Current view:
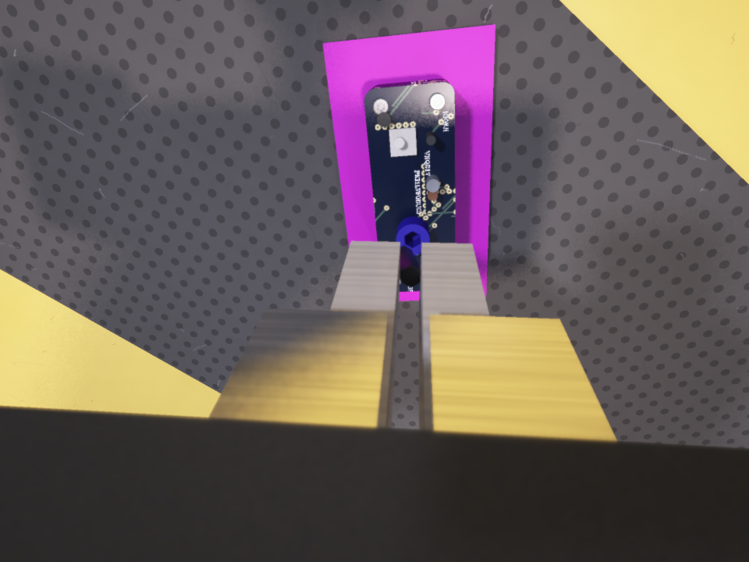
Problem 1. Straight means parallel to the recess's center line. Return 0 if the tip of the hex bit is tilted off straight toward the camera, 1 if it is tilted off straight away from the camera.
1

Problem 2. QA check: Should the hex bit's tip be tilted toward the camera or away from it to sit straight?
The tip should be tilted 15° toward the camera.

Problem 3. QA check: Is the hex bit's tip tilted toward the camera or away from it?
The tip is tilted 15° away from the camera.

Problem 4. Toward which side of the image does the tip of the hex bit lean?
Left

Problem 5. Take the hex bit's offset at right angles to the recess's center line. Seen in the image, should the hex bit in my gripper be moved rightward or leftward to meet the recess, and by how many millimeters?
Rightward, 2.8 mm

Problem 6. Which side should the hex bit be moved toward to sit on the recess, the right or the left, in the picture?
right

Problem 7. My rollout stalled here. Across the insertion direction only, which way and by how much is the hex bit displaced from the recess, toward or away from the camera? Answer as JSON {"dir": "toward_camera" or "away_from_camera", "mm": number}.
{"dir": "toward_camera", "mm": 2.1}

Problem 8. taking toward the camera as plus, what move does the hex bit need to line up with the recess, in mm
-2.1 mm

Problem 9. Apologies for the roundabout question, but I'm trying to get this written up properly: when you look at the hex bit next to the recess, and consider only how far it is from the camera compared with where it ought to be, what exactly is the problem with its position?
It's too close to the camera
